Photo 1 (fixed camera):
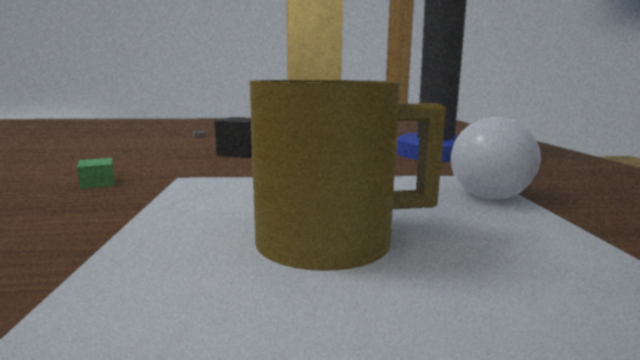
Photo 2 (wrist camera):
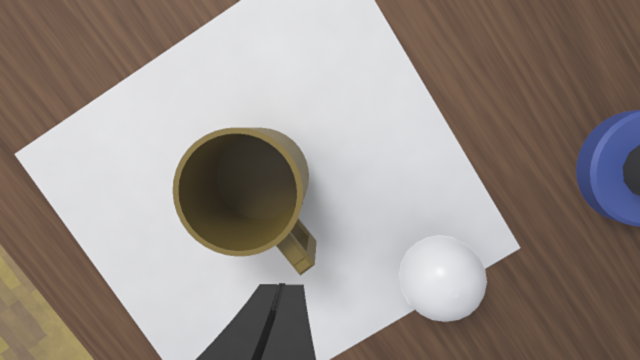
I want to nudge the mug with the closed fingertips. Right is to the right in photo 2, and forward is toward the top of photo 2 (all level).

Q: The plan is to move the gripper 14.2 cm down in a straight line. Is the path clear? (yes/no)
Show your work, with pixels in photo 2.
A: Path of the gripper's tip: [282, 291] to [302, 213]
Height above the table: 18.1 cm to 3.9 cm
After 9.3 cm, a finger hits the mug at [293, 227].
Answer: no
